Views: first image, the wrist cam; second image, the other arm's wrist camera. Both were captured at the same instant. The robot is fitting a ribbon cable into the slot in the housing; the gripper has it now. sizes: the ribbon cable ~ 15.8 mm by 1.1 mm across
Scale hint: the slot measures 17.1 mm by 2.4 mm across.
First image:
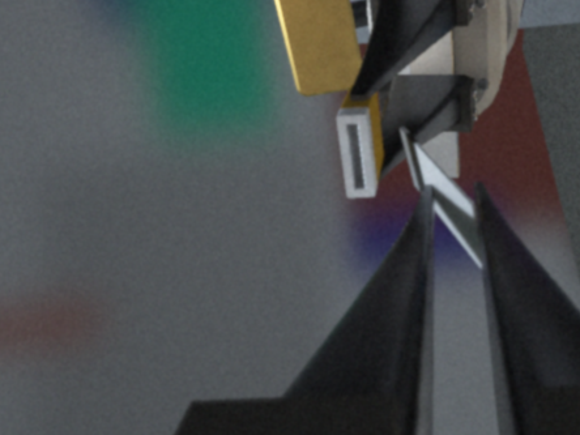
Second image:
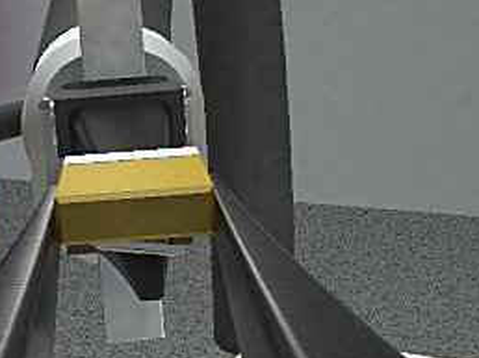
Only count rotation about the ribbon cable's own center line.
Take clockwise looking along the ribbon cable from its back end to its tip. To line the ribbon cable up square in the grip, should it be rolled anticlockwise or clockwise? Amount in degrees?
9° clockwise
